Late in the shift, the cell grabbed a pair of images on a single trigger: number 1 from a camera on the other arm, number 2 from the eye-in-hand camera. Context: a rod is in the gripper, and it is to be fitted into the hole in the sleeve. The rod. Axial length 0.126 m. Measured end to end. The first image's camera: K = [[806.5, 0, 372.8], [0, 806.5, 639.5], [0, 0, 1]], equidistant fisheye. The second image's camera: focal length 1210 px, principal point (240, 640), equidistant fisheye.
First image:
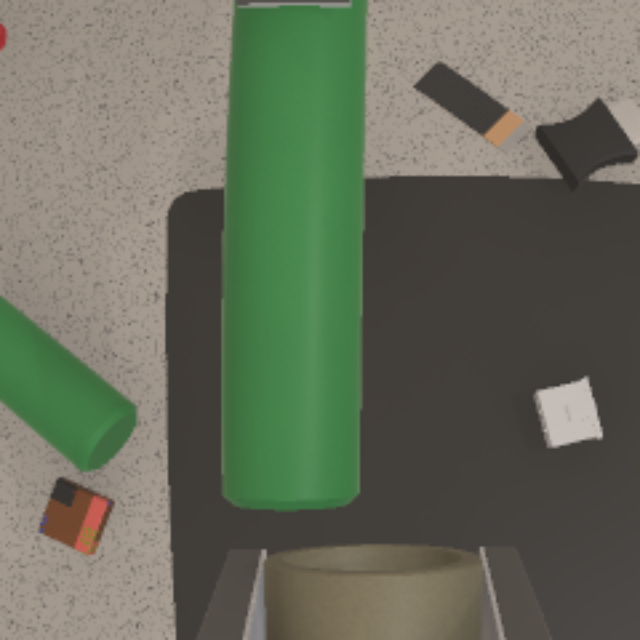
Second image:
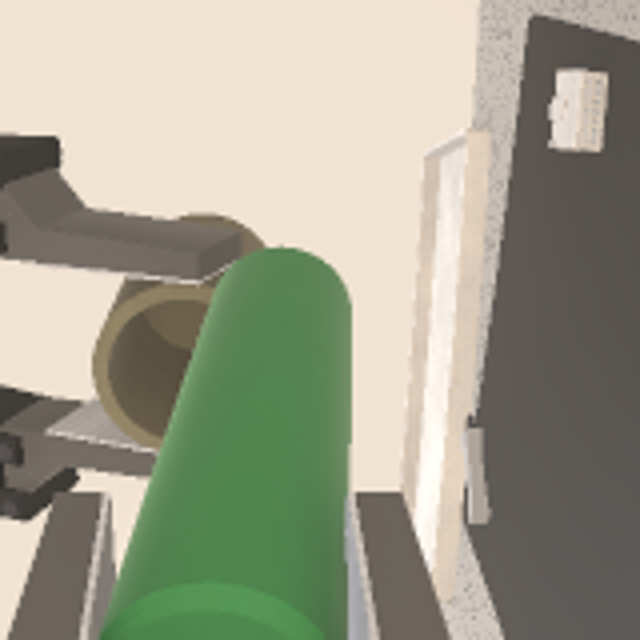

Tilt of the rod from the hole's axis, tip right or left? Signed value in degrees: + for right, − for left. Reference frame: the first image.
-1
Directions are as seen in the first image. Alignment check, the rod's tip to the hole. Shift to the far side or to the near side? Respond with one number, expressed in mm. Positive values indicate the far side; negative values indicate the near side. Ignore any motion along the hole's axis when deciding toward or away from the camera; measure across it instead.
-21.0
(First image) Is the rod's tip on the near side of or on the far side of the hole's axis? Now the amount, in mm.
far side, 21.0 mm
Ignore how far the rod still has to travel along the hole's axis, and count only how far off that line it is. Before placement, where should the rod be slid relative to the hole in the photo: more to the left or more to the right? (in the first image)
It should be slid more to the right.
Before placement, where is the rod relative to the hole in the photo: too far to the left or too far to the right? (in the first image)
It's too far to the left.
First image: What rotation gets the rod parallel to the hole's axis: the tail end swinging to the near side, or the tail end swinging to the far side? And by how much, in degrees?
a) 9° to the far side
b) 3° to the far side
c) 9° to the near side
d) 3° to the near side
b
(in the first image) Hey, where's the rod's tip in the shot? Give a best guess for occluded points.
(290, 502)
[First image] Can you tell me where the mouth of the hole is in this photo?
(373, 556)
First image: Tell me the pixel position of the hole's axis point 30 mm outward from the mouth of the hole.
(371, 385)
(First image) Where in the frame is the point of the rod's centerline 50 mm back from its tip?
(292, 254)
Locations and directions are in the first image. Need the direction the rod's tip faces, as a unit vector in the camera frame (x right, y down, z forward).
[-0.01, 0.96, 0.29]
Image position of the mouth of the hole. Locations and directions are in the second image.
(183, 372)
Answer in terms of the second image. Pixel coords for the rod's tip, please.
(282, 310)
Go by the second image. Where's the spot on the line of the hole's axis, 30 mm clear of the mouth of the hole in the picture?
(171, 428)
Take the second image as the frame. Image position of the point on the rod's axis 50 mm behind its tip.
(264, 412)
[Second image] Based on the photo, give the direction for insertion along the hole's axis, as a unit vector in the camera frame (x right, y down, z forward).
[0.04, -0.55, 0.84]
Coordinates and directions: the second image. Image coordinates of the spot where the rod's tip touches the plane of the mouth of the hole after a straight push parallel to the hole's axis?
(282, 298)
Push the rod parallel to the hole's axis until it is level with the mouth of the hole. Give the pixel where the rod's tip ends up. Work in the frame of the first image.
(291, 544)
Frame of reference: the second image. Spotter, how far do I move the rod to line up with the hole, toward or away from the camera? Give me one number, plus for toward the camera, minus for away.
-18.7 mm
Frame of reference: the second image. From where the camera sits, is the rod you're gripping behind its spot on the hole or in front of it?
In front
